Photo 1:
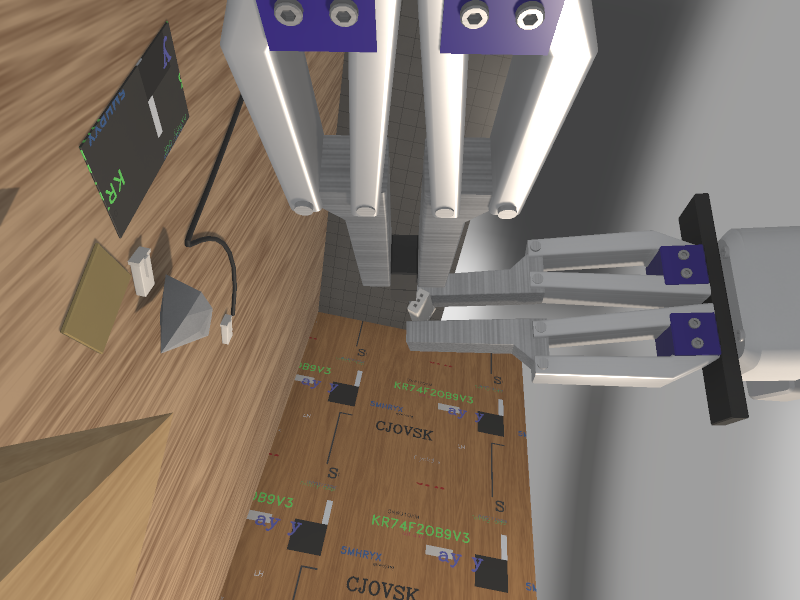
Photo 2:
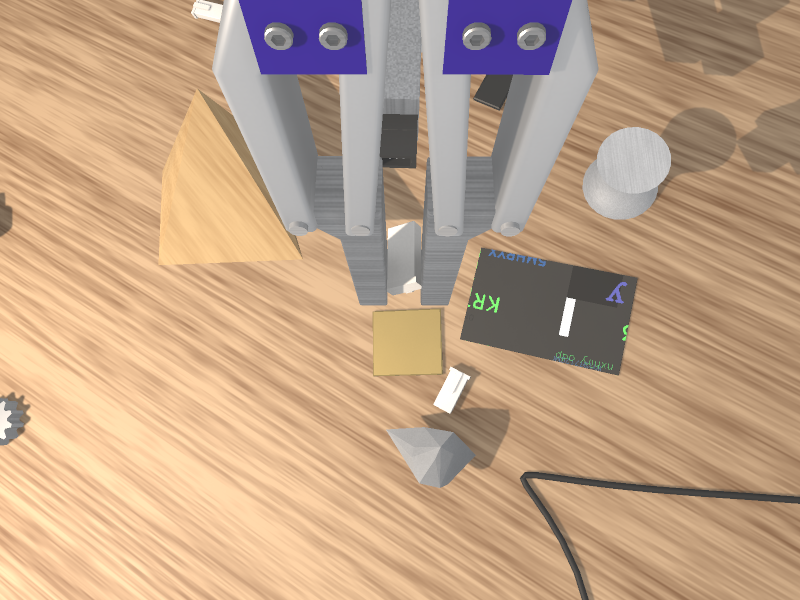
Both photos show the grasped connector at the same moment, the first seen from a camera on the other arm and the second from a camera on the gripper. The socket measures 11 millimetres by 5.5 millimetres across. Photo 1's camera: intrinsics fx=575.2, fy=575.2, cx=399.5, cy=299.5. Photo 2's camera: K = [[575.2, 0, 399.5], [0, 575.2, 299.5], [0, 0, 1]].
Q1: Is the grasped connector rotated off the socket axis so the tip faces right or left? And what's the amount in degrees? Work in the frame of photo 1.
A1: Left, 8°
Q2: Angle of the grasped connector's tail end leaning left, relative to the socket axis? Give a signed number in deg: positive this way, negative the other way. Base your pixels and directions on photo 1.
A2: -8
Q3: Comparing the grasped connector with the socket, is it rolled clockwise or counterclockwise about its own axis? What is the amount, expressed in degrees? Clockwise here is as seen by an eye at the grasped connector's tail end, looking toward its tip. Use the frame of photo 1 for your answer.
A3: Counterclockwise, 31°
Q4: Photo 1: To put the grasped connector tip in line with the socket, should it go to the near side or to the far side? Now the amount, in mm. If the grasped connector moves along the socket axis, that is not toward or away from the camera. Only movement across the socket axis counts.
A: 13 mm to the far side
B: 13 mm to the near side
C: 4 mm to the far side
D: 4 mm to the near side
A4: D
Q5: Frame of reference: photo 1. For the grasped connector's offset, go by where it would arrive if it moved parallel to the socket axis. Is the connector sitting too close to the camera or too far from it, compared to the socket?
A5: Too far
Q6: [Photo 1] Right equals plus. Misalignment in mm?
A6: 6 mm
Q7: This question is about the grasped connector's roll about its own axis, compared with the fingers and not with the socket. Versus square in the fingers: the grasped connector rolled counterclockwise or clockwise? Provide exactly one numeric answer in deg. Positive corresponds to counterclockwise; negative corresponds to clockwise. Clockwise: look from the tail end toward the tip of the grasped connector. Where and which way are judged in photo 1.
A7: 31
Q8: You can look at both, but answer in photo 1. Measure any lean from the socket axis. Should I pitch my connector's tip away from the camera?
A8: Yes.
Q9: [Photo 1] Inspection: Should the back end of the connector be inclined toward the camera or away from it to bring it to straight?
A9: The back end should be inclined 2° toward the camera.
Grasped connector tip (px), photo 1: (418, 300)
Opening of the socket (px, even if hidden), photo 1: (404, 282)
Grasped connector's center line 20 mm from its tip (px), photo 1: (423, 315)
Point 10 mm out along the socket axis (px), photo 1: (403, 292)
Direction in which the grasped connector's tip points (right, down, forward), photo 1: [-0.13, -0.33, -0.93]
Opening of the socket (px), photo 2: (396, 162)
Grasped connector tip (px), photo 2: (404, 227)
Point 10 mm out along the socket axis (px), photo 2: (395, 187)
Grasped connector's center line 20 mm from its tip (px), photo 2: (404, 280)
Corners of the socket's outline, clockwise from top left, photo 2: (381, 157), (411, 158), (411, 166), (381, 165)
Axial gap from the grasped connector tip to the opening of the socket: 28 mm
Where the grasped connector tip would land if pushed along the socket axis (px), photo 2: (406, 153)
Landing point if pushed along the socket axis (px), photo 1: (420, 273)
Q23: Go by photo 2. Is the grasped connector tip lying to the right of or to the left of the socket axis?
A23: Right
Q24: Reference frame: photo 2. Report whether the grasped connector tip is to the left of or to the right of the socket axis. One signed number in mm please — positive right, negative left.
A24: 4
